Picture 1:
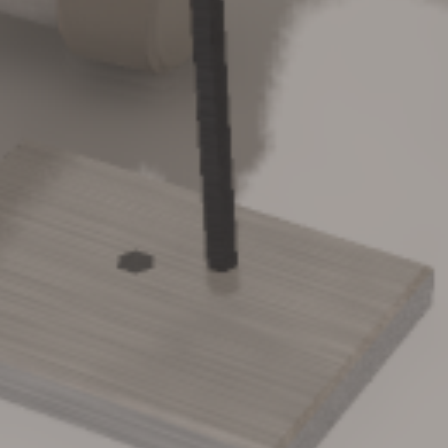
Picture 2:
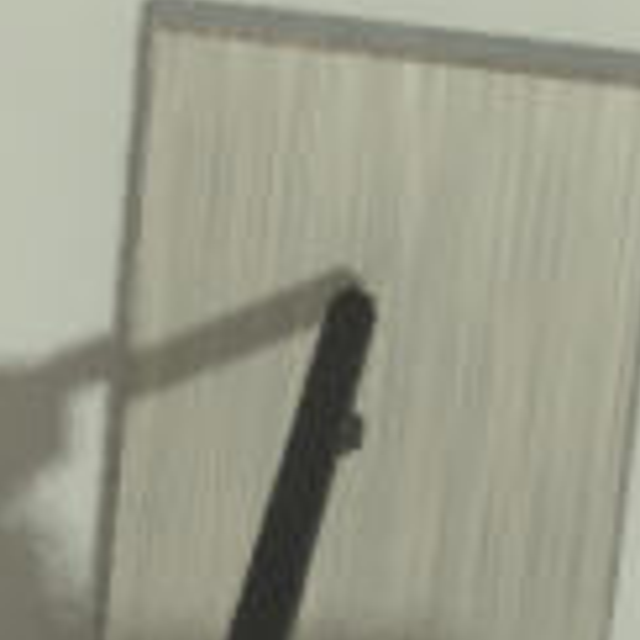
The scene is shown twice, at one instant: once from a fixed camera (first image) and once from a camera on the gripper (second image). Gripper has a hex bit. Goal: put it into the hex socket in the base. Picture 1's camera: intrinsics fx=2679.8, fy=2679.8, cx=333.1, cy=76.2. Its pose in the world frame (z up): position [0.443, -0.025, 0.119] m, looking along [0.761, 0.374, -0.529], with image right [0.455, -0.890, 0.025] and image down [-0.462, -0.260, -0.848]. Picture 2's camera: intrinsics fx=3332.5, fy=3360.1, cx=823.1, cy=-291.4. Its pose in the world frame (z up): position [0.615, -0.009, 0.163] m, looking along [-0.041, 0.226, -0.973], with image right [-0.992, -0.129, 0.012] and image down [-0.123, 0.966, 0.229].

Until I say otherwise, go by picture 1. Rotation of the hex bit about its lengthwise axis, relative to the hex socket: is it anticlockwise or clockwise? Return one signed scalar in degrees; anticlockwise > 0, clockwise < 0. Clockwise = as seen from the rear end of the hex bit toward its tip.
7
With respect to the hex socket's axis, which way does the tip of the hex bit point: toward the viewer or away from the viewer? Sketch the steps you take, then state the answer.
If it were straight, the hex bit would be seen about 54° from end-on
It's seen about 56° from end-on
Its rear end leans 56 - 54 = 2° away from the viewer, so its tip points toward the viewer
Answer: Toward
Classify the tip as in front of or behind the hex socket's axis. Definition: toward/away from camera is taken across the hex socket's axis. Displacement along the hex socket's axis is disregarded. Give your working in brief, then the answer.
Picture 1: tip at (221,264), hex socket at (135,262)
Picture 2: tip at (353,308), hex socket at (336,430)
Let g be the gap along the axis, d the offset away from picture 1's camera, and s the offset to the right in picture 1
s ≈ 8.6 mm
In picture 1 it looks -0.5 mm out along the axis: 0.81 g + 0.59 d - 0.01 s = -0.5
In picture 2 it looks -1.1 mm across the axis (right is positive): -0.77 d - 0.64 s = -1.1
Solving: g = 3.7 mm, d = -5.7 mm
Answer: In front
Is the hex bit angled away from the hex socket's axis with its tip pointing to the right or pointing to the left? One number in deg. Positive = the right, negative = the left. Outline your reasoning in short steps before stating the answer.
Tip at (221,264)
20 mm back along its center line: (211,90)
If it were straight, that would be at (222,93)
The difference has a component of 10.6 px to the left
At about 10.53 px/mm, that's 10.6 / 10.53 = 1.0 mm
Its rear end leans asin(1.0 / 20) = 3° that way, so its tip points to the right
Answer: 3
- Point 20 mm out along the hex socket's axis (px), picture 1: (132,95)
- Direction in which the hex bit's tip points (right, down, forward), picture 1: [0.03, 0.86, 0.50]
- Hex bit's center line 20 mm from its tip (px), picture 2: (308,466)
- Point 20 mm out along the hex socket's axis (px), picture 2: (293,577)
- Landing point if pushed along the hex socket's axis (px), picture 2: (360,285)
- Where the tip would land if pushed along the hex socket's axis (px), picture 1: (221,294)
